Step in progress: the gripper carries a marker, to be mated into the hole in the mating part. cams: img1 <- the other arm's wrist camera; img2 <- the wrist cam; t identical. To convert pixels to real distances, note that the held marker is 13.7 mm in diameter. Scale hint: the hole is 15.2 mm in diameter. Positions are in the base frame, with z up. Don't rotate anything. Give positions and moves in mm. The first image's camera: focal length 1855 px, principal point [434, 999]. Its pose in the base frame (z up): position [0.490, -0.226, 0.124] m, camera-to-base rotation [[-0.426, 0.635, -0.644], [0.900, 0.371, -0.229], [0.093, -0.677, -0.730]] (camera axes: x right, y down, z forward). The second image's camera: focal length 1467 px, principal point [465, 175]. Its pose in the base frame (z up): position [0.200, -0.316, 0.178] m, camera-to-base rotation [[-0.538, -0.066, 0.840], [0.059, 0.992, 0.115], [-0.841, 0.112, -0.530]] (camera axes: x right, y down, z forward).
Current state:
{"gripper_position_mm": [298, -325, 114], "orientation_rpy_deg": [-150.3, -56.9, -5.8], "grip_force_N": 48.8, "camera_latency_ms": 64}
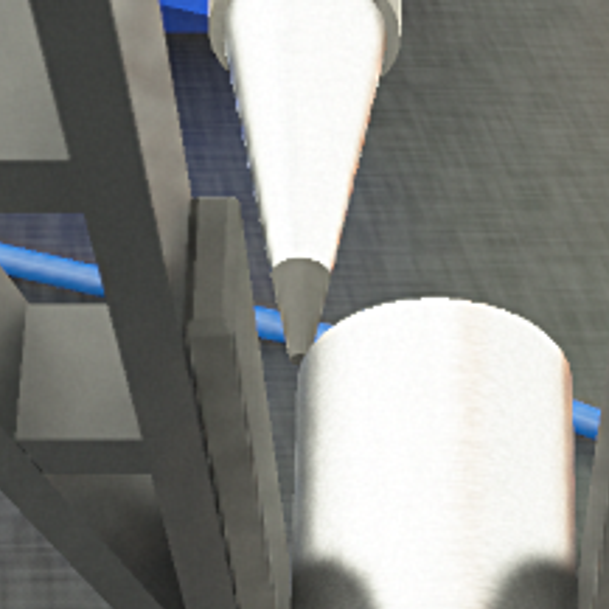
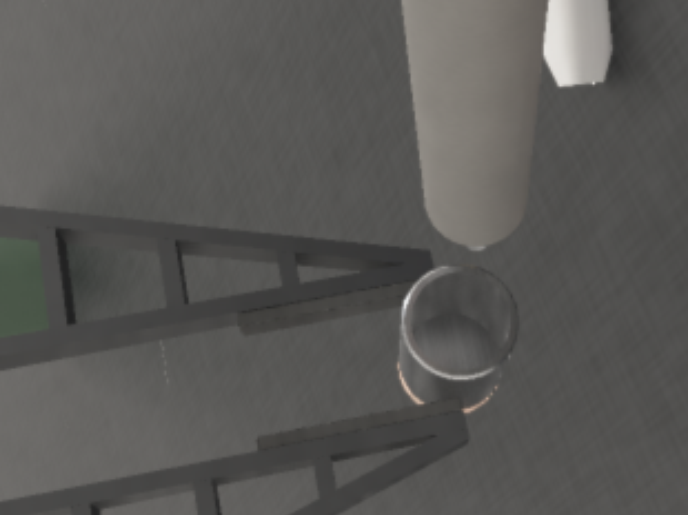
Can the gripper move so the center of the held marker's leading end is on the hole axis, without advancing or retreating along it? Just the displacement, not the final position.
[-2, 9, 4]

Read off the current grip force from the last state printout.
48.8 N
